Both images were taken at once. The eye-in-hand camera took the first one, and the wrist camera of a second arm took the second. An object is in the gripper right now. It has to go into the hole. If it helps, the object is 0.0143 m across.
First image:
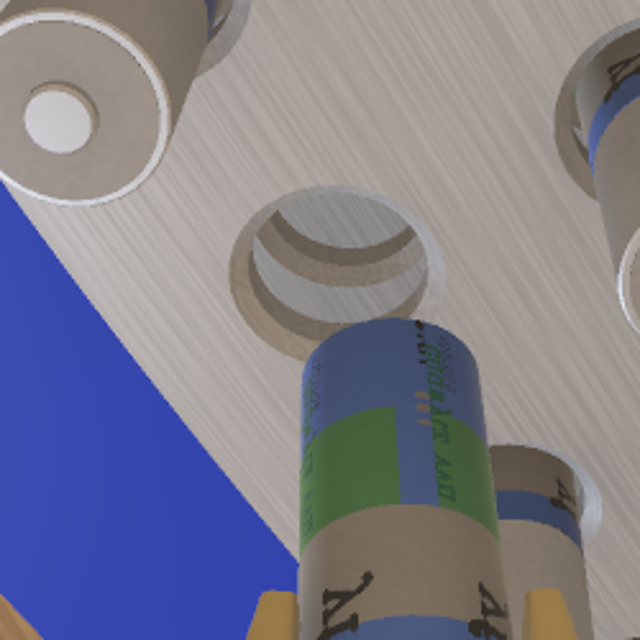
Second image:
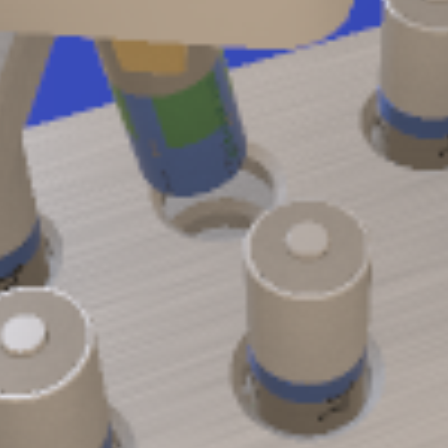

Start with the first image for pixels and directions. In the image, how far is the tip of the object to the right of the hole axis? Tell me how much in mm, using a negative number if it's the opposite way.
5.1

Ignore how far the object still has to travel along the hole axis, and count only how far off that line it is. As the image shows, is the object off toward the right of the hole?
Yes

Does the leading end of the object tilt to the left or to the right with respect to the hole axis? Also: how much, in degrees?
left, 4°

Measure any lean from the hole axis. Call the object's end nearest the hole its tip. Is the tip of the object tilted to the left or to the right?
The tip is tilted to the left.

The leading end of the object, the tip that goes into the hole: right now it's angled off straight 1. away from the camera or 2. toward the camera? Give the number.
2

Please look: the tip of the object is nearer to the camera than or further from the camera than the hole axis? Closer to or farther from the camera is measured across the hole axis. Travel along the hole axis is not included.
further

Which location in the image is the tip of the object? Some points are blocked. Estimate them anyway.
(390, 380)

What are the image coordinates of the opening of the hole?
(336, 280)

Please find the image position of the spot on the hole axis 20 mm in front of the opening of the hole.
(321, 419)

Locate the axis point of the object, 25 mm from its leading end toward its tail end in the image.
(404, 627)

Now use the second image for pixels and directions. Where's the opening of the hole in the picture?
(218, 187)

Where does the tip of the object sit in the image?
(193, 154)

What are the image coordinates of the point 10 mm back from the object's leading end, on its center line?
(177, 104)

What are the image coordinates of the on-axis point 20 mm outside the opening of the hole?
(212, 86)

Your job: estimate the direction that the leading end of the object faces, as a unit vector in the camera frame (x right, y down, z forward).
[0.13, 0.68, 0.72]

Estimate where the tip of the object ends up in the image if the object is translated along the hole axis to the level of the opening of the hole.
(198, 213)

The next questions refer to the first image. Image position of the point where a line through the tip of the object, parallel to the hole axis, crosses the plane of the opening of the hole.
(393, 299)
